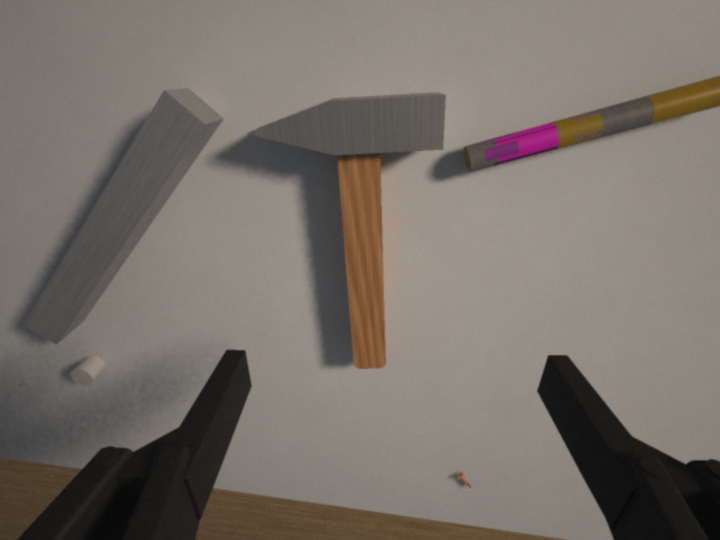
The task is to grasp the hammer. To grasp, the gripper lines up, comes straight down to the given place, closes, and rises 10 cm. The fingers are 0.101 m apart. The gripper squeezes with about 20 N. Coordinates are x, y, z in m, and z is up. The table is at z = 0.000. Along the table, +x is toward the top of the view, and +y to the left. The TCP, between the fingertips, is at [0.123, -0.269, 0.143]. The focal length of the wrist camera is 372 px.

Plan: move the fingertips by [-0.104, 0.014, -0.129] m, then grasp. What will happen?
It swings in the fingers, since they grip too far from its center of mass.

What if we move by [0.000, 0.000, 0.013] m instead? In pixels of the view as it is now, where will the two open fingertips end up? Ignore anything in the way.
[237, 397] and [559, 403]

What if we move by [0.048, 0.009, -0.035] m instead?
[234, 202] and [508, 204]

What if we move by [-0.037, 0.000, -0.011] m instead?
[268, 416] and [510, 420]

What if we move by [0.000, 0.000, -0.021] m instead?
[263, 331] and [520, 335]
